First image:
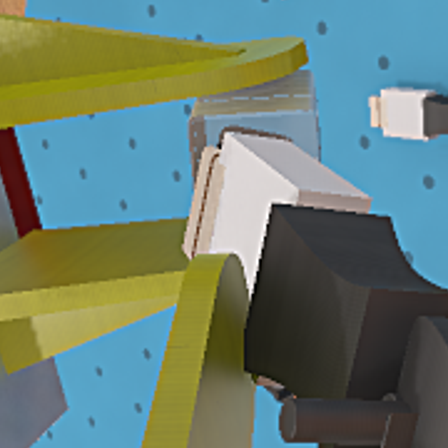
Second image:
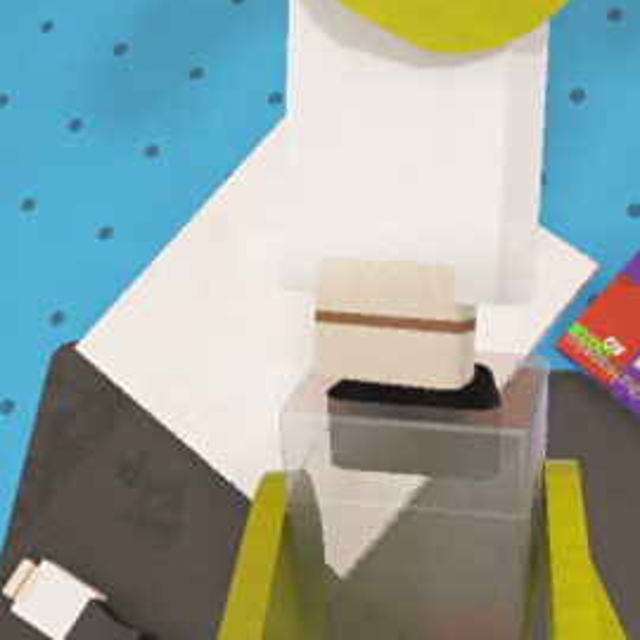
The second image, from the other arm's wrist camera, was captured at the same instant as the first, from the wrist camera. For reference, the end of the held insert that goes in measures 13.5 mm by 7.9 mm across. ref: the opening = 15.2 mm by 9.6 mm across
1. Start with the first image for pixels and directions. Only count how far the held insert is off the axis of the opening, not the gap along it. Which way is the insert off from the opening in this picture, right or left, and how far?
Left, 4.3 mm

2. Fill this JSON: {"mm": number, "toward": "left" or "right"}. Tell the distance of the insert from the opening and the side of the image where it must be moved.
{"mm": 4.3, "toward": "right"}

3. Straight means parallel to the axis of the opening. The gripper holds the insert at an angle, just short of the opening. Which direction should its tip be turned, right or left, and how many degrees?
Right, 19 degrees

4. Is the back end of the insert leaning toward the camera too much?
Yes

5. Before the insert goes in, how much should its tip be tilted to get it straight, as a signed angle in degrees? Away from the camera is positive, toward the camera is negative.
-4°

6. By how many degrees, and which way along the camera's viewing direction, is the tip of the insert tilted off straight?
4° away from the camera

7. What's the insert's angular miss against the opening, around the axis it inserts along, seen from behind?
17 degrees clockwise

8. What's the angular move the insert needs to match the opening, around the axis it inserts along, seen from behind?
17 degrees counterclockwise
